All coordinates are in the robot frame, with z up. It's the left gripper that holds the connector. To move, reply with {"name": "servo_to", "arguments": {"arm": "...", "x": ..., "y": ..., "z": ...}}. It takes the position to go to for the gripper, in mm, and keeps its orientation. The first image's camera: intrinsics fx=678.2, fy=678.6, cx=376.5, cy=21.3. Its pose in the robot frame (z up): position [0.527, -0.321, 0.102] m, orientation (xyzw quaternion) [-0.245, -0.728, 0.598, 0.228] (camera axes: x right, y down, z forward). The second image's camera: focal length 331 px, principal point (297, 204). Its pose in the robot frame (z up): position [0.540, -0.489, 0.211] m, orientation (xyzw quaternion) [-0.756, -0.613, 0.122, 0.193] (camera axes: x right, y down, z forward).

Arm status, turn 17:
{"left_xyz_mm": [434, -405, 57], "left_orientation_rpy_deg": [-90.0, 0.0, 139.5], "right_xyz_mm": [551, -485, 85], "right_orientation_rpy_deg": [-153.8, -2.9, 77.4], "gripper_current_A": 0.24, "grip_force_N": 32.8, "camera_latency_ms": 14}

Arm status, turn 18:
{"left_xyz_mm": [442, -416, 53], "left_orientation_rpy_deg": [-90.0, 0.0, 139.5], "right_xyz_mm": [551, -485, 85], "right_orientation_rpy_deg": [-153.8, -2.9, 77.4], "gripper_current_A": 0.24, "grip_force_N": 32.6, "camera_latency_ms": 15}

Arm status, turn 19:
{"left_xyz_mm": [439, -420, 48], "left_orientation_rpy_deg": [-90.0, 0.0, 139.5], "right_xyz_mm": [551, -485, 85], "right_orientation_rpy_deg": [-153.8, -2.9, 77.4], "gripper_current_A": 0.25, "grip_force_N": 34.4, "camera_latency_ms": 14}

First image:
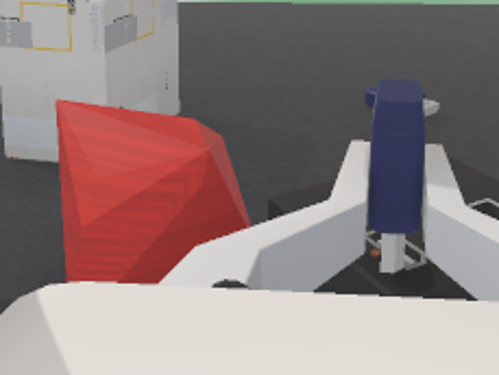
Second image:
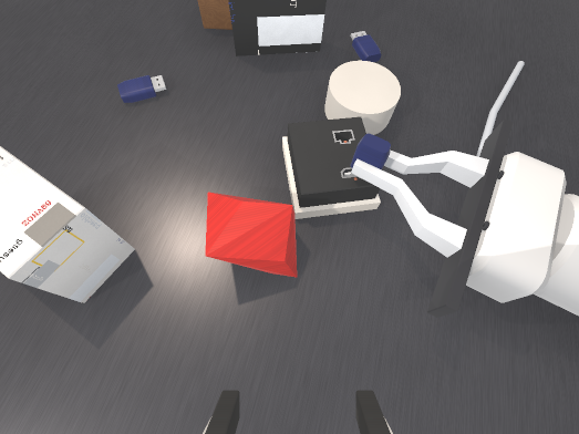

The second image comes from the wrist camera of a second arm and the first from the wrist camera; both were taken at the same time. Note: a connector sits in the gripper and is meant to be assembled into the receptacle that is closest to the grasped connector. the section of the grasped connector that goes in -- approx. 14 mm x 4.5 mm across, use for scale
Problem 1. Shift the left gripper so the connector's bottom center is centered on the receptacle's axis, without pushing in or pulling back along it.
{"name": "servo_to", "arguments": {"arm": "left", "x": 434, "y": -424, "z": 48}}
